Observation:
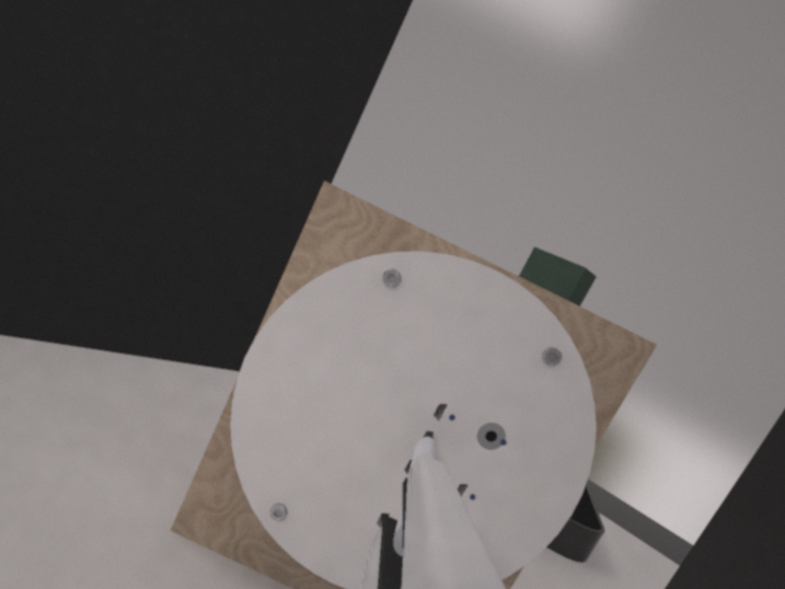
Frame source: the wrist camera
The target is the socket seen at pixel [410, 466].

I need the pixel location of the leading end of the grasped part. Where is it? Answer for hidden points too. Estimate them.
[426, 437]
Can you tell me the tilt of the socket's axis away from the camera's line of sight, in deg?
20
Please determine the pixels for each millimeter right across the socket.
3.1
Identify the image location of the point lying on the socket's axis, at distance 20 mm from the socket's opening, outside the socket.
[411, 490]
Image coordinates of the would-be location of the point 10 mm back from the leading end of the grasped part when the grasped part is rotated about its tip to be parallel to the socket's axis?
[428, 447]
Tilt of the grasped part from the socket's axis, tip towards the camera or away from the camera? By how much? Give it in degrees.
3 degrees away
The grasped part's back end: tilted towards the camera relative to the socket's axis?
yes
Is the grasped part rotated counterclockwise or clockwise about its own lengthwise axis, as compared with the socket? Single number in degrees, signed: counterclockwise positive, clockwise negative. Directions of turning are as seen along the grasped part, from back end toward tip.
0
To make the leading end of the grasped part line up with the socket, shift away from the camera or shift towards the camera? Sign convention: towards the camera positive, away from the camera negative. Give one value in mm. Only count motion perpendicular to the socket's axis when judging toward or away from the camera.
-10.3
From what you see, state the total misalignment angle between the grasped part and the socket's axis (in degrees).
5
